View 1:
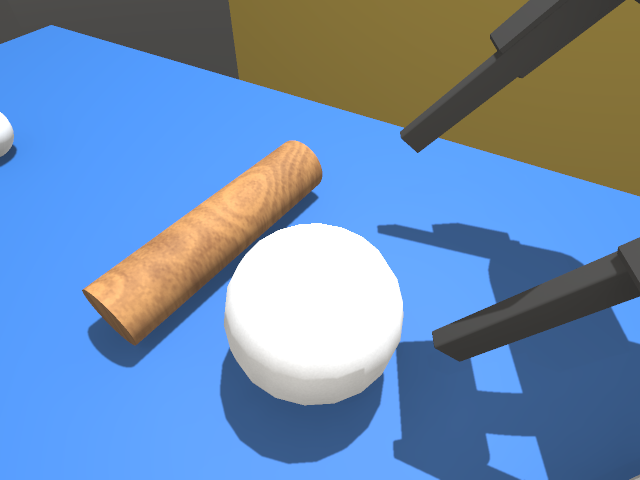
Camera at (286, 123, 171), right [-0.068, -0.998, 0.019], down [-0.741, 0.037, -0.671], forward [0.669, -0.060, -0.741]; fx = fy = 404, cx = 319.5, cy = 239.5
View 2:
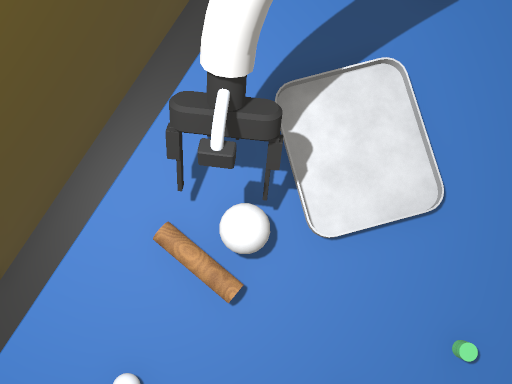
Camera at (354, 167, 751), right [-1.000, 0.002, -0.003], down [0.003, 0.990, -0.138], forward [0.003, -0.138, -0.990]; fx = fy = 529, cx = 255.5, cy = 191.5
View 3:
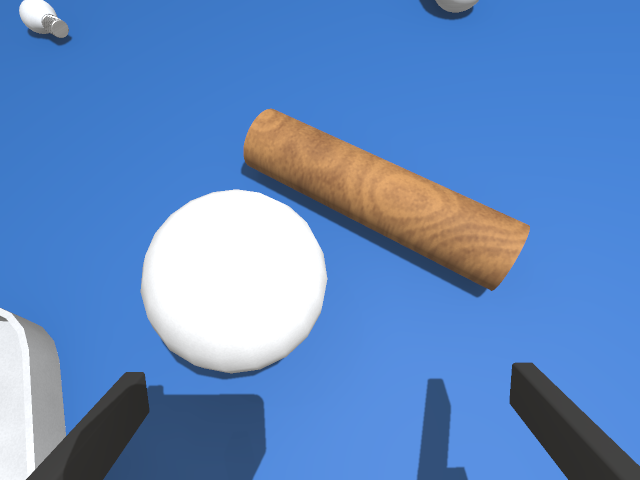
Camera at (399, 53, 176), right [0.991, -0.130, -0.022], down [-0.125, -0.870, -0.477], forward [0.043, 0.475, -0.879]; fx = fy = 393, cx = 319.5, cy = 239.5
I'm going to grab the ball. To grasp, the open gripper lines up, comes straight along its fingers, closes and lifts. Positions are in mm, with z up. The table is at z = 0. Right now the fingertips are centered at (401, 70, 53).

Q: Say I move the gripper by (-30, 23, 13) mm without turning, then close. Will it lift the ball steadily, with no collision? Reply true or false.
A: false
